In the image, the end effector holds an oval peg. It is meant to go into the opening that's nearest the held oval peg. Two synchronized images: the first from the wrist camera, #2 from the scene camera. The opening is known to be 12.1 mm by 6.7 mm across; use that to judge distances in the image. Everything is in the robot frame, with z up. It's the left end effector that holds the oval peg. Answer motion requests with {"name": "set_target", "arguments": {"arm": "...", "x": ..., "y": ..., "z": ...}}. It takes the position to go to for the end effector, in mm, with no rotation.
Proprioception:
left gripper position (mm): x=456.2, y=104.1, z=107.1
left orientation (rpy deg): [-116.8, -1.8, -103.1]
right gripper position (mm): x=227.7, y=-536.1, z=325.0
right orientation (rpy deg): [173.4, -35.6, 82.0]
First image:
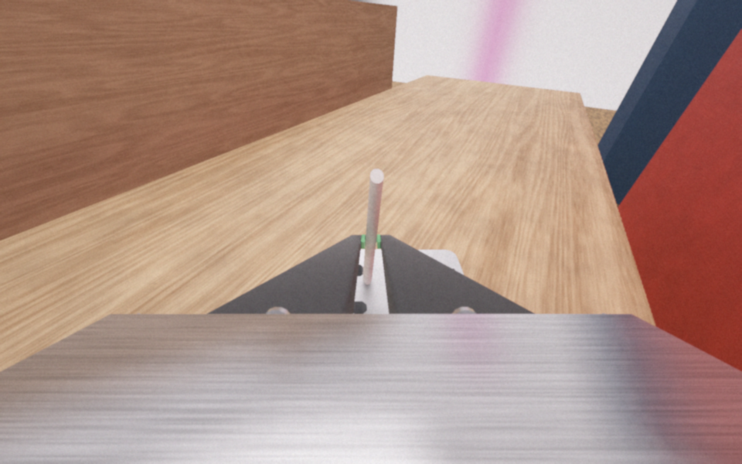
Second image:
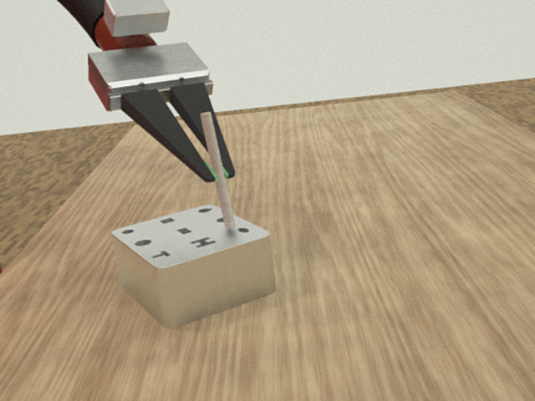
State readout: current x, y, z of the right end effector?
x=227.7, y=-536.1, z=325.0
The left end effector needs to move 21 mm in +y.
{"name": "set_target", "arguments": {"arm": "left", "x": 456.2, "y": 125.1, "z": 107.1}}
